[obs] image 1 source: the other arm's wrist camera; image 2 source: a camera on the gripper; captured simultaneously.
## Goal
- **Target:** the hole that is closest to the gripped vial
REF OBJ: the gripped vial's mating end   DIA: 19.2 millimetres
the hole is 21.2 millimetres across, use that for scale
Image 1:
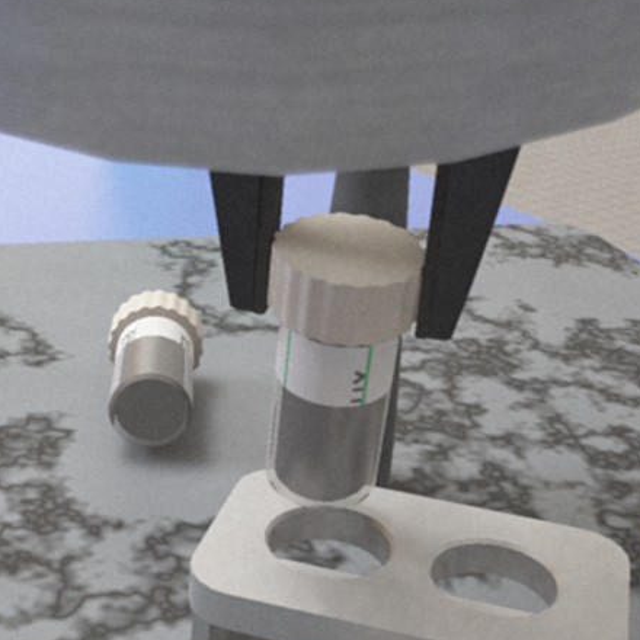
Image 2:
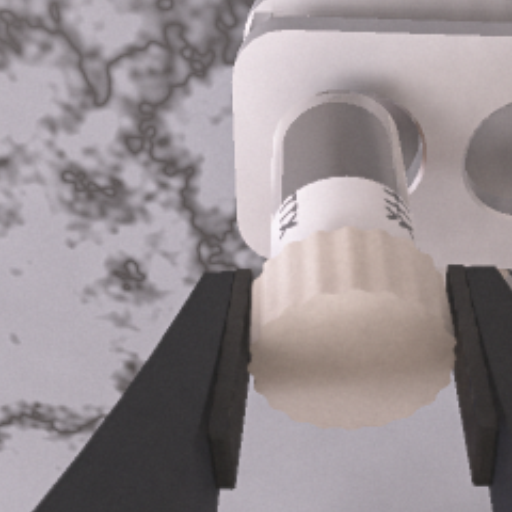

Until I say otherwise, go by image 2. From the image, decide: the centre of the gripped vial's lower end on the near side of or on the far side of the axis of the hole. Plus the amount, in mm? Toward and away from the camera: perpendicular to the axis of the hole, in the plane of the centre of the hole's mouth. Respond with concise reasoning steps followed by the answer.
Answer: Image 2: leading end at x=335, y=142, hole at x=358, y=157
Image 1: leading end at x=320, y=477, hole at x=330, y=540
Let g be the gap along the axis, d the offset away from image 2's camera, and s the offset to the right in image 2
s ≈ -3.6 mm
In image 2 it looks -2.3 mm out along the axis: 0.44 g + 0.9 d + 0.03 s = -2.3
In image 1 it looks 10.5 mm out along the axis: 0.84 g - 0.54 d - 0.06 s = 10.5
Solving: g = 8.1 mm, d = -6.4 mm
So: near side, 6.4 mm
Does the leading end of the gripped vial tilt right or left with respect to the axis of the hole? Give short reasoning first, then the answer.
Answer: Leading end at x=335, y=142
30 mm back along its center line: x=345, y=274
If it were straight, that would be at x=335, y=246
The difference has a component of 9.6 px right
At about 7.94 px/mm, that's 9.6 / 7.94 = 1.2 mm
Its back end leans asin(1.2 / 30) = 2° that way, so its leading end points left
So: left
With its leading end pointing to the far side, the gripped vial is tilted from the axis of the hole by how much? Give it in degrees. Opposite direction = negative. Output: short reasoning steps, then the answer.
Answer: If it were straight, the gripped vial would be seen about 25° from end-on
It's seen about 34° from end-on
Its back end leans 34 - 25 = 9° to the far side, so its leading end points to the near side
So: -9
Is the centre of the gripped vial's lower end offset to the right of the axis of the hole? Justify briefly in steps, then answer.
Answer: Leading end at x=335, y=142, hole at x=358, y=157
Gap along the axis ≈ 8.1 mm
Pushed straight in, it lands at x=335, y=121
Its miss has a component of 22.0 px left
Scale that way ≈ 6.14 px/mm
Offset = 22.0 / 6.14 = 3.6 mm
So: no
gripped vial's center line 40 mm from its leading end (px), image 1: x=346, y=279
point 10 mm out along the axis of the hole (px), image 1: x=335, y=490
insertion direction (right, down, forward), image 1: [-0.08, 0.91, 0.41]
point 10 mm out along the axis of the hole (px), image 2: x=359, y=185
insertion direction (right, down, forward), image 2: [0.01, -0.58, 0.82]
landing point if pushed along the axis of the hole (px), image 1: x=316, y=517
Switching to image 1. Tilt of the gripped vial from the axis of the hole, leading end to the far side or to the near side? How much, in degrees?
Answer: far side, 9°
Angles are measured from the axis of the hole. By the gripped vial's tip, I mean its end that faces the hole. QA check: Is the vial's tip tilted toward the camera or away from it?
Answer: The tip is tilted 9° away from the camera.
